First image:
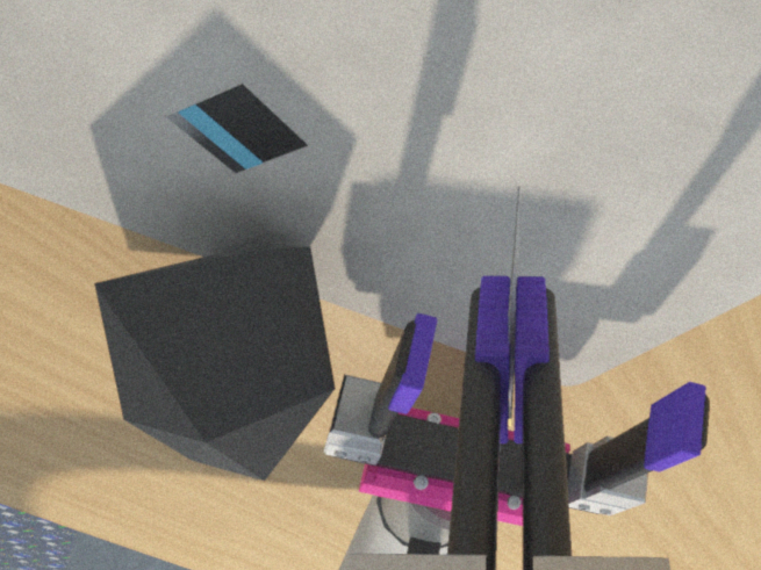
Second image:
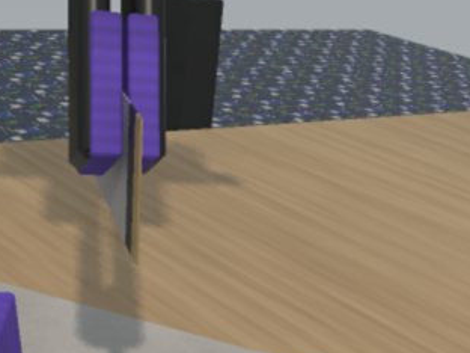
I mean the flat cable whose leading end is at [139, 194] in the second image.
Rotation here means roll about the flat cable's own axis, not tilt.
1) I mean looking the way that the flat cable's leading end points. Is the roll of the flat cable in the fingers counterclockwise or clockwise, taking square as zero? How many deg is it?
clockwise, 3.0 degrees
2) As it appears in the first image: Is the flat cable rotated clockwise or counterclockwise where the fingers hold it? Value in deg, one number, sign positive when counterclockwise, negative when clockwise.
-3.0
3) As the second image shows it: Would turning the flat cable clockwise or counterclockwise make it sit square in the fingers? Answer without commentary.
clockwise
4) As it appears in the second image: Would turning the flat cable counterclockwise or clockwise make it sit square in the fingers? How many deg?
clockwise, 3.0 degrees
